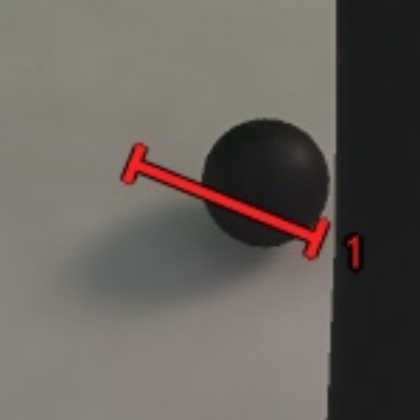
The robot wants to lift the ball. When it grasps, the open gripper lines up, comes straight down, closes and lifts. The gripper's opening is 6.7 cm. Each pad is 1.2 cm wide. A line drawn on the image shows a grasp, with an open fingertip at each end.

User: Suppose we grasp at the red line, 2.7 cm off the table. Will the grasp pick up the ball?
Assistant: No
